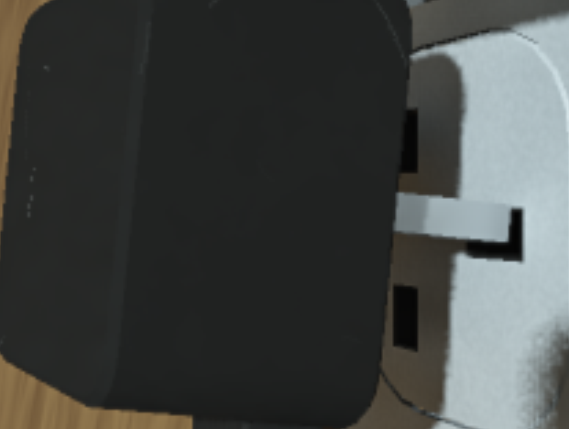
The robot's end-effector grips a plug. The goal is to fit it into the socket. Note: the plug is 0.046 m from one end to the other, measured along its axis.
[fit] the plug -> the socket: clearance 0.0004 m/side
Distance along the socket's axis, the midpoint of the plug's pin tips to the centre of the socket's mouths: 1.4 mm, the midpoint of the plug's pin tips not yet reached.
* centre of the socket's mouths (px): [451, 231]
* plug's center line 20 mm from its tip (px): [275, 204]
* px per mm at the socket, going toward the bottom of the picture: 8.6
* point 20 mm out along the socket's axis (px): [279, 231]
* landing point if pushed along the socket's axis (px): [450, 221]
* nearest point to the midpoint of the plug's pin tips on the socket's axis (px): [439, 231]
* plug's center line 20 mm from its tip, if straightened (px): [266, 221]

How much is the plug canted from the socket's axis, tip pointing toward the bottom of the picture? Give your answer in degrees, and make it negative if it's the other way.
6

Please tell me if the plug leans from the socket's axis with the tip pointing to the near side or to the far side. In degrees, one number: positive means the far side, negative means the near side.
6

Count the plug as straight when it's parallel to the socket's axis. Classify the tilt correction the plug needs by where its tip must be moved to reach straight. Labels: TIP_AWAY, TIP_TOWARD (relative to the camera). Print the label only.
TIP_TOWARD

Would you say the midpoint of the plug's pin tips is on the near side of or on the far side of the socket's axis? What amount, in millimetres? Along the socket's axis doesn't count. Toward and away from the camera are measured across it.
0.2 mm to the far side
